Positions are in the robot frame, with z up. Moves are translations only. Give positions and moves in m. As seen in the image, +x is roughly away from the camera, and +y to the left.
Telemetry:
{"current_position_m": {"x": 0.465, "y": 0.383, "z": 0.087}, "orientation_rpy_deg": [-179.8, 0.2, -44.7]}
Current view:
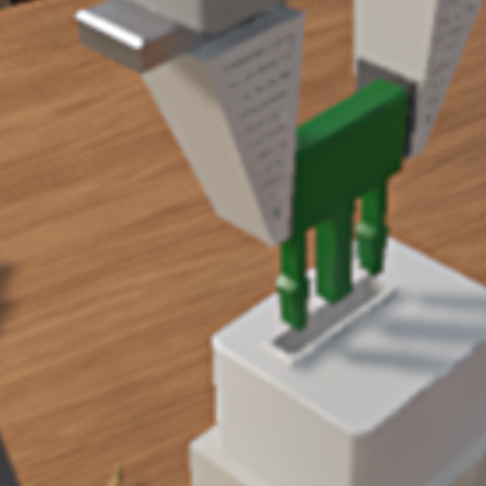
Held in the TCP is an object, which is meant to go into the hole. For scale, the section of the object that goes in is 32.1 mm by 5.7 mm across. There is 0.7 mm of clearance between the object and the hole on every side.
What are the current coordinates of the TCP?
{"x": 0.465, "y": 0.383, "z": 0.087}

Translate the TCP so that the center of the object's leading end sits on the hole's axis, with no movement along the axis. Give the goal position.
{"x": 0.465, "y": 0.383, "z": 0.087}

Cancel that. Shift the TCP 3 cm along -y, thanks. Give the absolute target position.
{"x": 0.465, "y": 0.353, "z": 0.087}
